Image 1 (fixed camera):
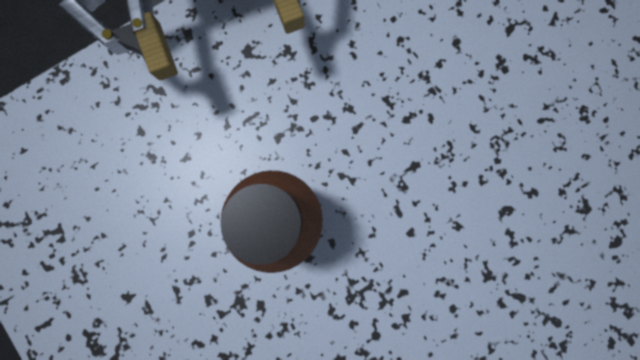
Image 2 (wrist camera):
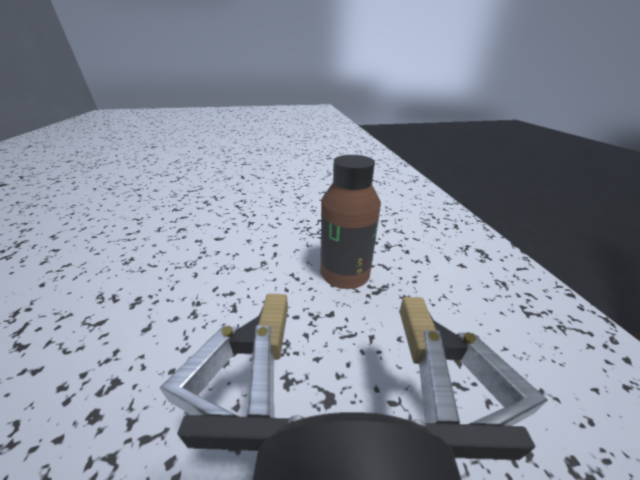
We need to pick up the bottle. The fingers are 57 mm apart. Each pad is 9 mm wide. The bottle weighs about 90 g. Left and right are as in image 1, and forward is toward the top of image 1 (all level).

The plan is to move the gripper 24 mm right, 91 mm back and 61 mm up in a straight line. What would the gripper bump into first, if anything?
Nothing
